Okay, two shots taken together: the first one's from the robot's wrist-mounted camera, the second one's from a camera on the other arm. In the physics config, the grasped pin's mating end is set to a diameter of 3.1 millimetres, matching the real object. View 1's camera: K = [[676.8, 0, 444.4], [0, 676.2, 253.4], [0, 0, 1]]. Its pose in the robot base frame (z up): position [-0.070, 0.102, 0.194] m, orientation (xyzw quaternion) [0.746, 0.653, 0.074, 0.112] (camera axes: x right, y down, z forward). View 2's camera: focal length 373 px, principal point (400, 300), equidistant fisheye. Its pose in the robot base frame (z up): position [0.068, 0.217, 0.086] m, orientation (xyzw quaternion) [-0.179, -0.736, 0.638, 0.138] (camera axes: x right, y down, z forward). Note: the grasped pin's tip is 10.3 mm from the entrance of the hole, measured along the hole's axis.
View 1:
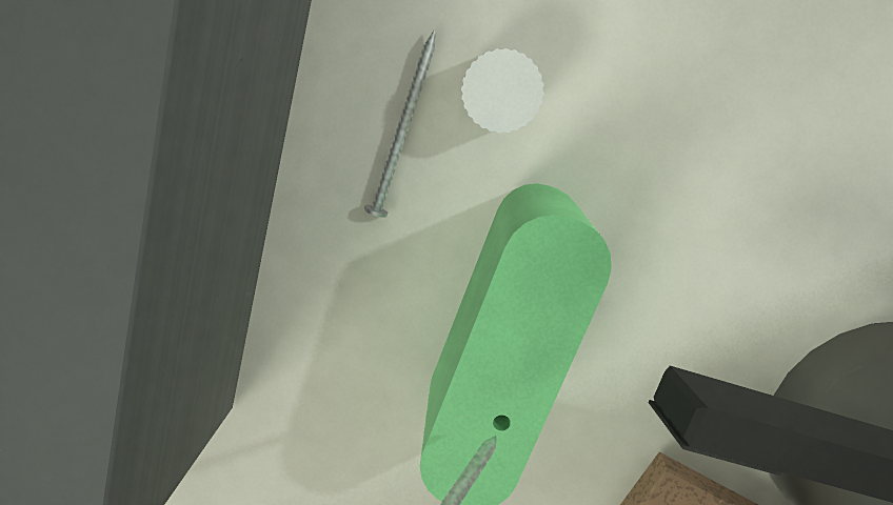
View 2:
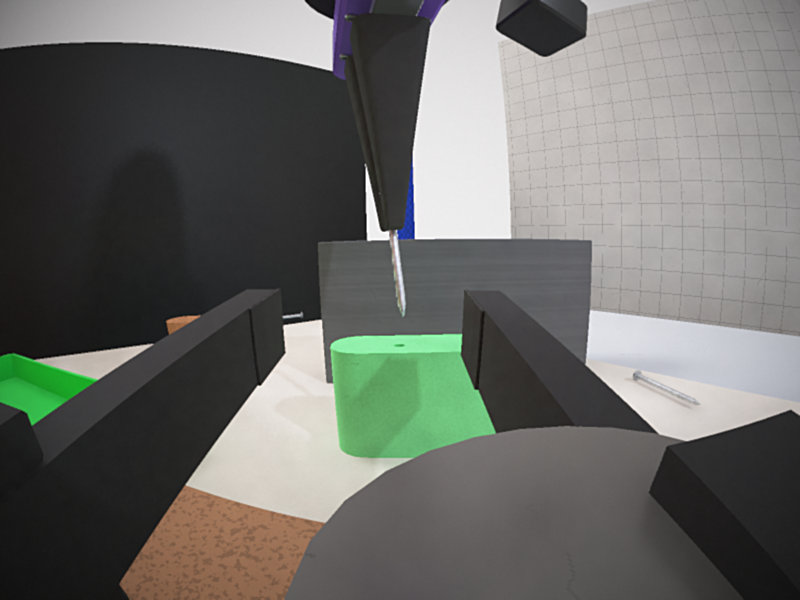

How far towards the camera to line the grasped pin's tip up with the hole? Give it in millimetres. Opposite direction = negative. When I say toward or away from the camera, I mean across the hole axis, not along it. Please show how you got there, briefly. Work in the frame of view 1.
View 1: leading end at (495, 436), hole at (501, 422)
View 2: leading end at (403, 316), hole at (399, 345)
Let g be the gap along the axis, d the offset away from view 1's camera, and s the offset to the right in view 1
s ≈ -1.6 mm
In view 1 it looks 2.8 mm out along the axis: 0.49 g + 0.87 d + 0.01 s = 2.8
In view 2 it looks 10.6 mm out along the axis: 0.96 g - 0.1 d - 0.24 s = 10.6
Solving: g = 10.4 mm, d = -2.6 mm
Answer: -2.6
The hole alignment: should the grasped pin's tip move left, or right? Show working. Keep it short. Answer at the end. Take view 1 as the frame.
Leading end at (495, 436), hole at (501, 422)
Gap along the axis ≈ 10.3 mm
Pushed straight in, it lands at (494, 413)
Its miss has a component of 6.7 px left
Scale that way ≈ 4.24 px/mm
Offset = 6.7 / 4.24 = 1.6 mm
Answer: right
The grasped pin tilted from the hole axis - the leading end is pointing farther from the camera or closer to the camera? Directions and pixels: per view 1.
farther
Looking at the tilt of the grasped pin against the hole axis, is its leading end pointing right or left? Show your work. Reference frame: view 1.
Leading end at (495, 436)
20 mm back along its center line: (463, 485)
If it were straight, that would be at (499, 490)
The difference has a component of 36.1 px left
At about 5.16 px/mm, that's 36.1 / 5.16 = 7.0 mm
Its rear end leans asin(7.0 / 20) = 20° that way, so its leading end points right
Answer: right
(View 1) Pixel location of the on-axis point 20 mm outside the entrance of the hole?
(506, 471)
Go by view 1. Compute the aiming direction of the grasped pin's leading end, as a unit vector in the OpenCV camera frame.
[0.38, -0.23, 0.89]
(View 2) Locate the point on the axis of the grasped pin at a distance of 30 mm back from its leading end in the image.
(393, 239)
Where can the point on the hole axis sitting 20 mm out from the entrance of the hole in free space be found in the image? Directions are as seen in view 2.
(397, 290)
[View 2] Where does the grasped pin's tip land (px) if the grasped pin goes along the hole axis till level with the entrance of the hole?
(404, 343)
